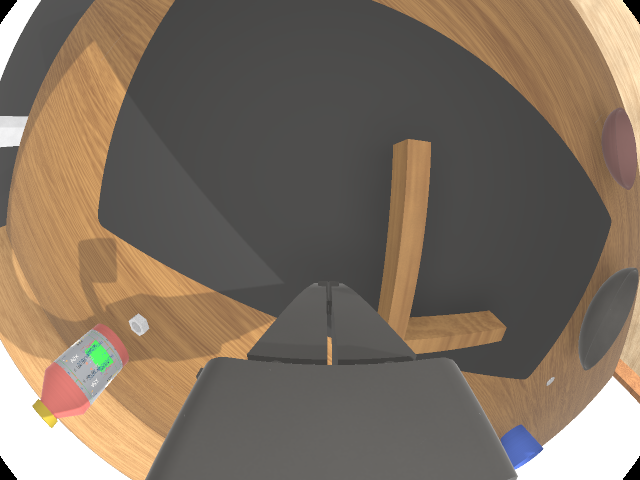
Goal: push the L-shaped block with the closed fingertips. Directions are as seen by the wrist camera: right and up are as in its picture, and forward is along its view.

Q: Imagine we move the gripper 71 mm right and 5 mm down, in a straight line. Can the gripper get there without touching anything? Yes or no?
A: No

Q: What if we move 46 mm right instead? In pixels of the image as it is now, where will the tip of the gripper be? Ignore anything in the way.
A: (393, 286)
